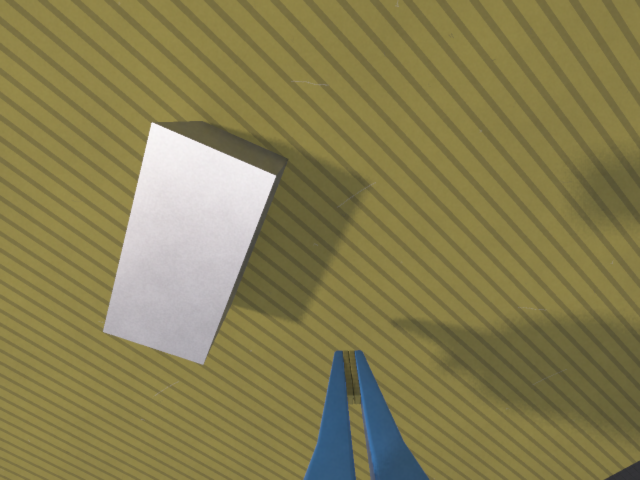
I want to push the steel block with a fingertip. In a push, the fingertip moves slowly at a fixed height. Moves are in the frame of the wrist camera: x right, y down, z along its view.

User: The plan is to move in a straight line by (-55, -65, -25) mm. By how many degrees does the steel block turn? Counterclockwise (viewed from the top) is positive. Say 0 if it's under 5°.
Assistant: 33
